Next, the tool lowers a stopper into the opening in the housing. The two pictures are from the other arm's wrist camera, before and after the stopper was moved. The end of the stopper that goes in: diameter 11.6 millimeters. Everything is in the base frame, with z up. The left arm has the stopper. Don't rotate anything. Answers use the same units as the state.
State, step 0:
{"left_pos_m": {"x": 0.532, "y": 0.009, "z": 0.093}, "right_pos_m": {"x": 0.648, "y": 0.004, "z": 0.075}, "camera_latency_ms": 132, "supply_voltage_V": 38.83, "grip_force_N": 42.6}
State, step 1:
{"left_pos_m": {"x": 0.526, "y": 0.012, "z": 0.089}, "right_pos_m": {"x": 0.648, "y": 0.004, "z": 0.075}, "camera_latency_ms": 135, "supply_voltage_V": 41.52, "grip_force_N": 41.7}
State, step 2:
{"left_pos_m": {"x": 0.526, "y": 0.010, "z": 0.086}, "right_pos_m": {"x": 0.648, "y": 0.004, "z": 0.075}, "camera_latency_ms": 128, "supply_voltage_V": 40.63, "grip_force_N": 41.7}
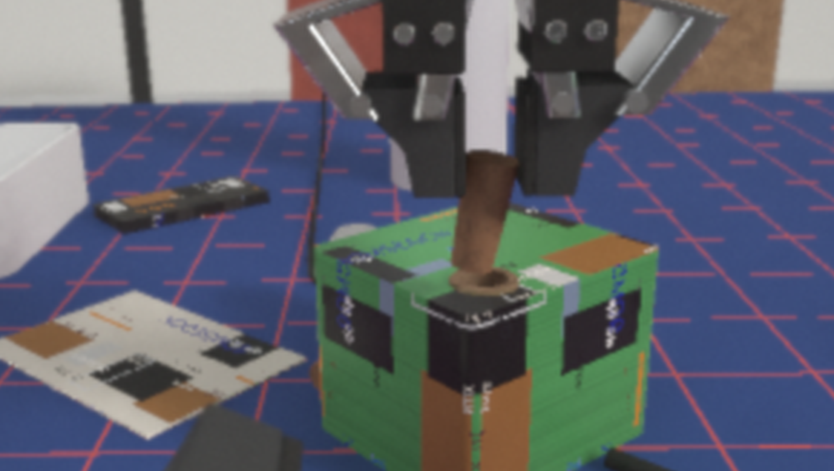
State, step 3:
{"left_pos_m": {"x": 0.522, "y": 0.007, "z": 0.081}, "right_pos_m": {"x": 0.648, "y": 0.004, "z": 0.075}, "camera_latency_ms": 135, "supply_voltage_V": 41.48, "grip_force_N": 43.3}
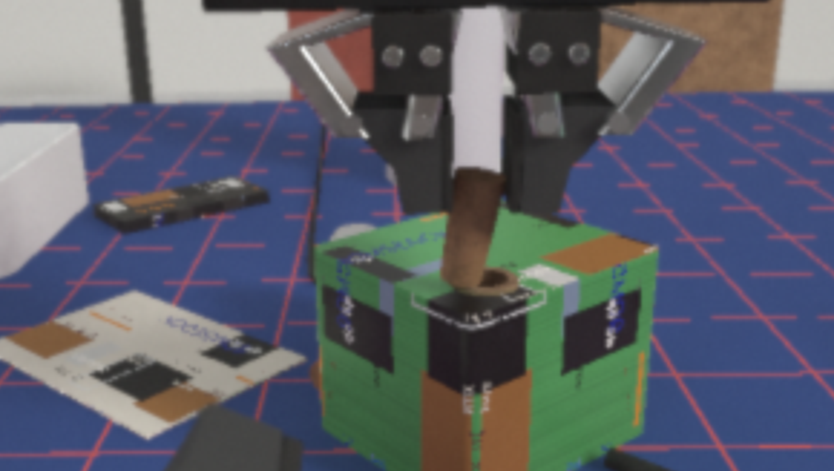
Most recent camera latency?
135 ms

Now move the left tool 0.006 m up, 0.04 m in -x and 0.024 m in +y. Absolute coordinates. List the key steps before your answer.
Now at {"x": 0.522, "y": 0.007, "z": 0.081}
Move by {"x": -0.040, "y": 0.024, "z": 0.006}
x: 0.522 - 0.040 = 0.482
y: 0.007 + 0.024 = 0.031
z: 0.081 + 0.006 = 0.087
Answer: {"x": 0.482, "y": 0.031, "z": 0.087}
